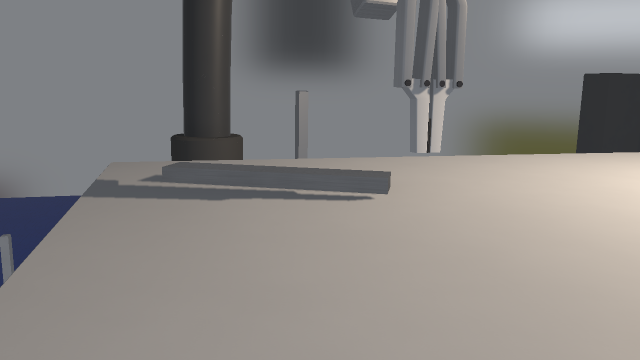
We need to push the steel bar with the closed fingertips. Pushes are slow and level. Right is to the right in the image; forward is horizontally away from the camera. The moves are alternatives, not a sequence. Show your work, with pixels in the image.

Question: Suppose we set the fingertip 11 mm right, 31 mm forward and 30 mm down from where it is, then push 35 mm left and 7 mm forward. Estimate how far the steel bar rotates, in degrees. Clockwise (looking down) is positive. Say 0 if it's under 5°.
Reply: Center of mass: (275, 176)
Path: (428, 185) to (384, 183)
The line of the push goes through the center of mass.
That leaves almost no lever to turn it.
Answer: 0

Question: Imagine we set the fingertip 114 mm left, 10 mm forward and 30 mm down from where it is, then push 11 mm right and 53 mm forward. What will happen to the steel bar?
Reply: Center of mass: (275, 176)
Path: (270, 187) to (288, 176)
Looking along the push, its line passes 9 mm right of the center of mass.
Pushing on the right turns it counterclockwise.
Answer: It slides, and turns counterclockwise by about 20° (seen from above).

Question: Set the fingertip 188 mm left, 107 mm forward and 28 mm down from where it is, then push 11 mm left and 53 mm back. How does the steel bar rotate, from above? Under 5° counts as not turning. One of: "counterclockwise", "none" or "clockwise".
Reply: Center of mass: (275, 176)
Path: (201, 164) to (174, 173)
Looking along the push, its line passes 83 mm right of the center of mass.
Pushing on the right turns it counterclockwise.
Answer: counterclockwise

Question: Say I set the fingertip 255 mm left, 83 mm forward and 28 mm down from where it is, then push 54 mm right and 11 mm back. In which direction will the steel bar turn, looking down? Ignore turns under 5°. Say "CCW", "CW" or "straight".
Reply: Center of mass: (275, 176)
Path: (121, 167) to (178, 170)
Looking along the push, its line passes 1 mm right of the center of mass.
That leaves almost no lever to turn it.
Answer: straight

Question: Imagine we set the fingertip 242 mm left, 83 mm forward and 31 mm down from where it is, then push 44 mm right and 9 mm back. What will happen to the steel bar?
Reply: Center of mass: (275, 176)
Path: (135, 171) to (182, 173)
Looking along the push, its line passes 2 mm left of the center of mass.
That leaves almost no lever to turn it.
Answer: It slides along with almost no turn.
